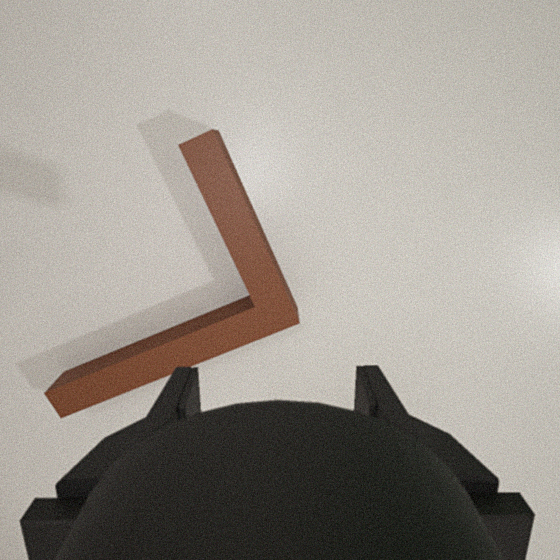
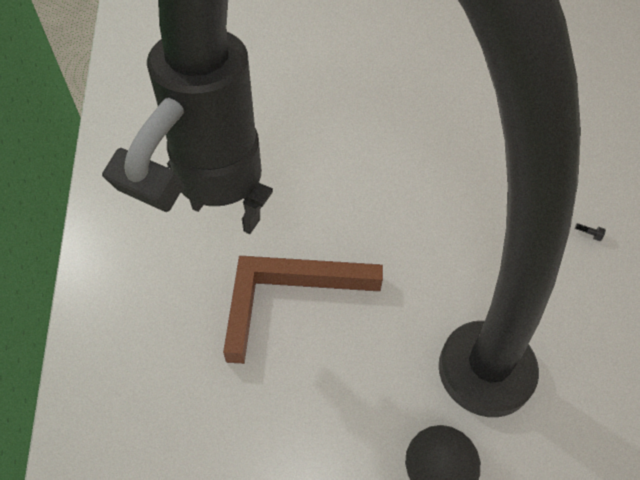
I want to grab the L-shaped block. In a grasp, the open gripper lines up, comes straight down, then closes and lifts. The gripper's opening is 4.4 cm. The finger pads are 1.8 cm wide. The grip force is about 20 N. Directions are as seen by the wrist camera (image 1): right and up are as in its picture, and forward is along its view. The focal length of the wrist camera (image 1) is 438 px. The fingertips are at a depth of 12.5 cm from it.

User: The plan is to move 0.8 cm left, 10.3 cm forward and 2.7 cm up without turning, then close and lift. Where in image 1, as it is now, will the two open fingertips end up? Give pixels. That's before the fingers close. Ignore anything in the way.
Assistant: [221, 289] and [306, 289]

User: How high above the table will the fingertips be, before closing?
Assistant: 2.3 cm

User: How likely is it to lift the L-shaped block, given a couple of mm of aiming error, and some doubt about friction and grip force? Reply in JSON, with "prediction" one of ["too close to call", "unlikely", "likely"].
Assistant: {"prediction": "too close to call"}
